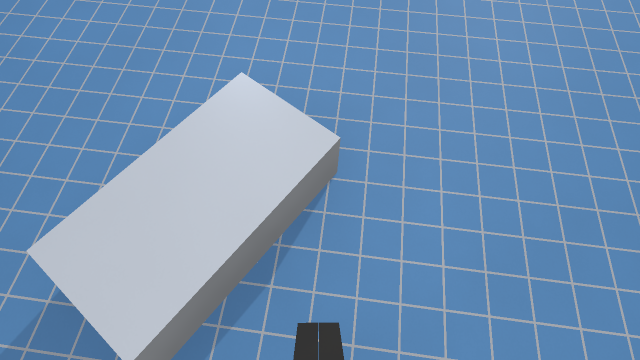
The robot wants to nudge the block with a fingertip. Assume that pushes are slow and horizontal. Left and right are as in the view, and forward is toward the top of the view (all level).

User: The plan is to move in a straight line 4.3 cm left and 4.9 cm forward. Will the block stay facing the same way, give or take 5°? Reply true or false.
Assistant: true

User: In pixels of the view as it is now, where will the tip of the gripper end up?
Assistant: (213, 211)

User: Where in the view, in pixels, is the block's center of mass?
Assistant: (207, 205)
